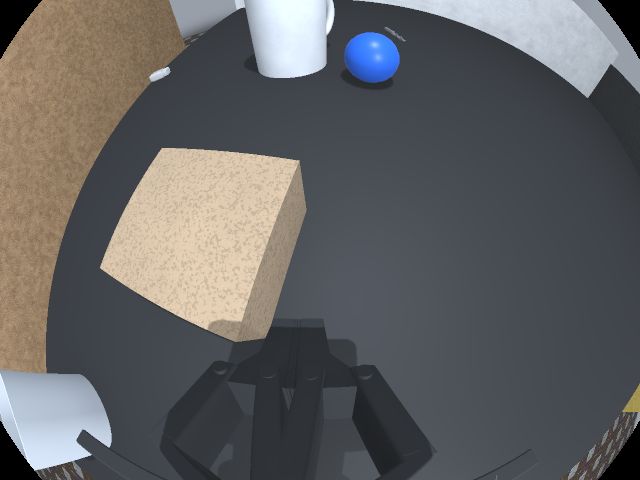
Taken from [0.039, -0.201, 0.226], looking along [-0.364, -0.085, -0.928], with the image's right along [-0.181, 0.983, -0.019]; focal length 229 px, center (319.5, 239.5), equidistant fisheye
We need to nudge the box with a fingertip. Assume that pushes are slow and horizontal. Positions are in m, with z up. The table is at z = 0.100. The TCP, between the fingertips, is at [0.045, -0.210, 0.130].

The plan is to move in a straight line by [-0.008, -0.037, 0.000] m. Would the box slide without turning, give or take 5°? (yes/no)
no

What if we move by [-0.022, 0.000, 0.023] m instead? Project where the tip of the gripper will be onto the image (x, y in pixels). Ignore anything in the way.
[306, 273]
